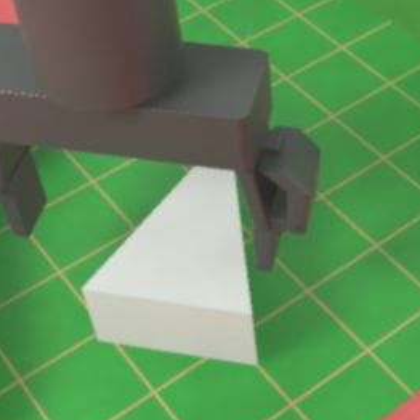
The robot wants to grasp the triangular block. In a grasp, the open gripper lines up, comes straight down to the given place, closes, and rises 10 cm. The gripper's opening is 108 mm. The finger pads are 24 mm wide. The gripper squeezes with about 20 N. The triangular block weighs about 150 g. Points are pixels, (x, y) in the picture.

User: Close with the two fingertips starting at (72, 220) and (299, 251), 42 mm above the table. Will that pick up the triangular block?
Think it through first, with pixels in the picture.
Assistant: Way in: clear.
Between the pads: nothing. They close 3 mm short of it.
Answer: No.
